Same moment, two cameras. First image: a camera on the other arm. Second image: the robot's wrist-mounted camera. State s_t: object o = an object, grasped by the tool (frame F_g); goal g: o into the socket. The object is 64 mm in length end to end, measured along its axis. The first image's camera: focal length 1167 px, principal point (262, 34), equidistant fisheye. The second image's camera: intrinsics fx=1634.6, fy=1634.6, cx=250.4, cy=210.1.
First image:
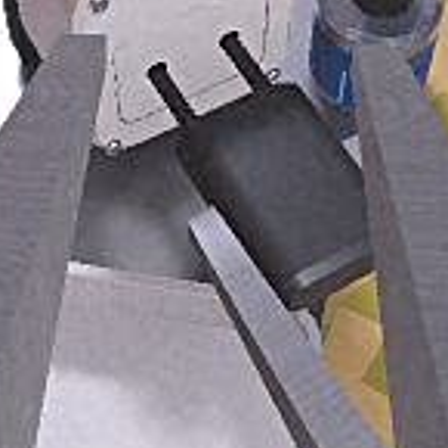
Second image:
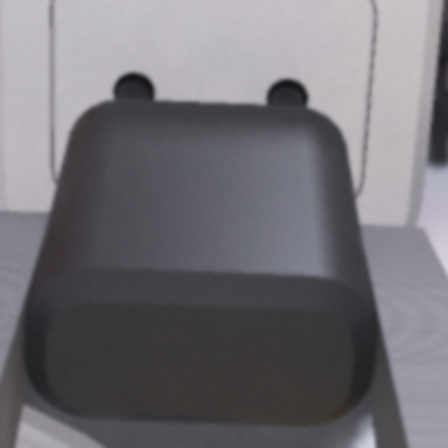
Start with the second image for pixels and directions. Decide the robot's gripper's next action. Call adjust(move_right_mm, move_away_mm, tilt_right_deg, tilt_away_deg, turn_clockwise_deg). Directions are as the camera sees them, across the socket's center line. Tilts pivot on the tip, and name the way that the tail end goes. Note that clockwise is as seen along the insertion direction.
adjust(0.1, -0.4, 0, 0, 0)
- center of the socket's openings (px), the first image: (193, 54)
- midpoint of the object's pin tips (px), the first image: (193, 56)
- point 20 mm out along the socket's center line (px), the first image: (236, 117)
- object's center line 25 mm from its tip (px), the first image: (248, 136)
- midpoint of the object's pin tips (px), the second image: (209, 98)
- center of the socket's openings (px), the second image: (210, 95)
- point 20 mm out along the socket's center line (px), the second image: (208, 158)
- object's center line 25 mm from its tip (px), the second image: (206, 180)
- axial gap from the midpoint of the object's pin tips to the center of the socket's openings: 0.0002 m
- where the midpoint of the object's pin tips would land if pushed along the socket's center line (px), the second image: (209, 98)
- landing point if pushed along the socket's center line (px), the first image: (192, 56)

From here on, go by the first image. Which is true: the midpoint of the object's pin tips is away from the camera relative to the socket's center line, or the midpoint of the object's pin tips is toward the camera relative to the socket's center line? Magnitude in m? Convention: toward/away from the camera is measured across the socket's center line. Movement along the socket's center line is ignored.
0.0003 m away
